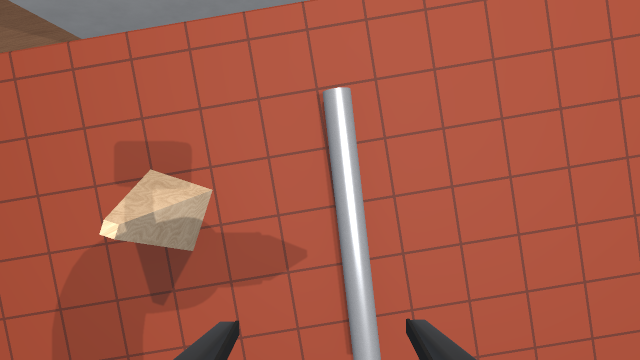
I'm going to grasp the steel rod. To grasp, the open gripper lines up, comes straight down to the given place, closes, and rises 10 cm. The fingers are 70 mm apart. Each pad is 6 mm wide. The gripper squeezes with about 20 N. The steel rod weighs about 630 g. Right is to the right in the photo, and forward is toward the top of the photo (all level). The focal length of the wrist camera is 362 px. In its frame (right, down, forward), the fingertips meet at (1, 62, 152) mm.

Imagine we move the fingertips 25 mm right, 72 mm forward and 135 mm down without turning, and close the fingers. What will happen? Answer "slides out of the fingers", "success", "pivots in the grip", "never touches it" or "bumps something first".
pivots in the grip

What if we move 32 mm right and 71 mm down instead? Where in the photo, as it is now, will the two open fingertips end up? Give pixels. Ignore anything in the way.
(317, 275) and (431, 274)

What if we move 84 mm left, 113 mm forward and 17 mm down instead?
(60, 66) and (214, 64)

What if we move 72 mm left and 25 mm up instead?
(18, 358) and (217, 356)

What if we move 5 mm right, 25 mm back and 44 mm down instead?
(266, 335) and (394, 334)
